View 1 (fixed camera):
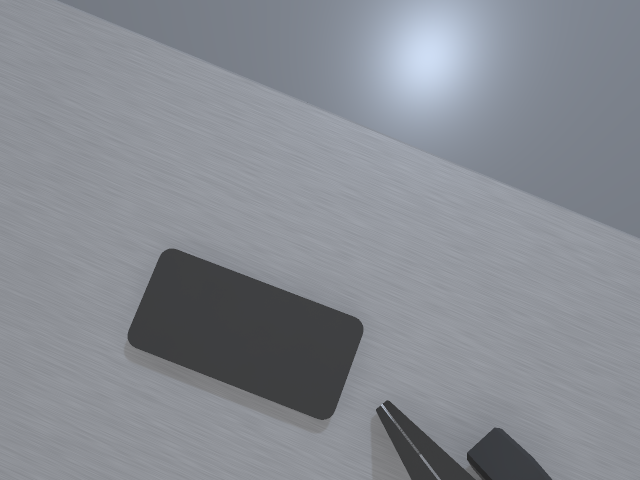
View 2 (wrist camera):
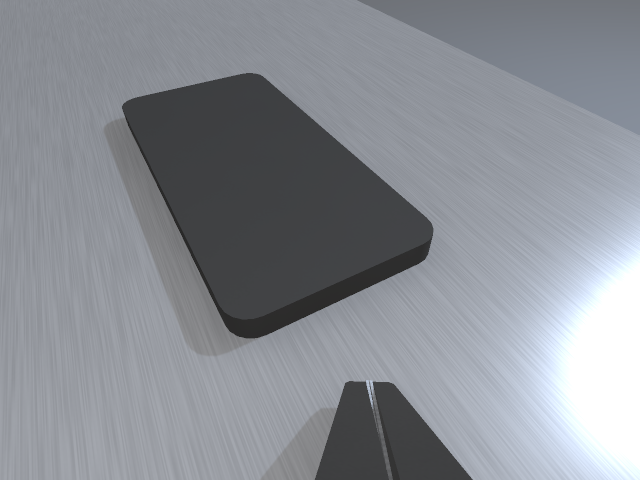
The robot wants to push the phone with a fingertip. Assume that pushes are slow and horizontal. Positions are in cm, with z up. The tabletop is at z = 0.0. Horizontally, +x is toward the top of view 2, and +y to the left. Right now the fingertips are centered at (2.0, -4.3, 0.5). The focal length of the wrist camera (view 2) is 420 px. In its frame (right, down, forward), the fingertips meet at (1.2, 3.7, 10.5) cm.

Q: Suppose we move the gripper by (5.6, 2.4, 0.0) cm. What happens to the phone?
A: It slides along with almost no turn.

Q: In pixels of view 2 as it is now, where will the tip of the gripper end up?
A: (285, 235)

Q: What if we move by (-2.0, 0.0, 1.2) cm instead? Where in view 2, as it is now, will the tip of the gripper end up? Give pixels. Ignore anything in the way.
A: (381, 454)
